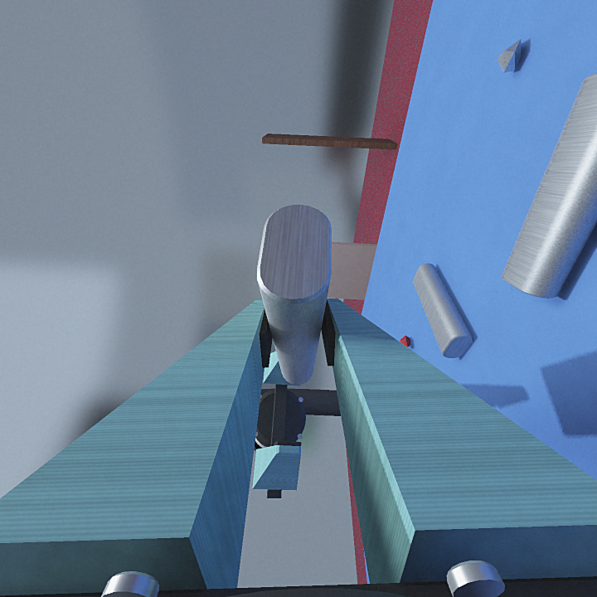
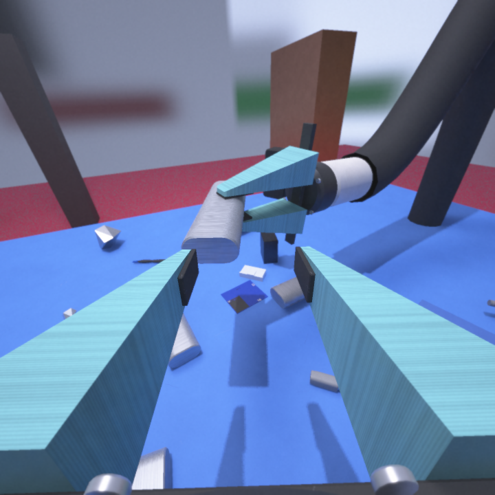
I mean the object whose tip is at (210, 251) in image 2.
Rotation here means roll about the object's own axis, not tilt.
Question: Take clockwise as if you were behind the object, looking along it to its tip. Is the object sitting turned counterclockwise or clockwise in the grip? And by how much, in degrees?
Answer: Clockwise, 5 degrees
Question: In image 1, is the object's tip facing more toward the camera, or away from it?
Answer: Away
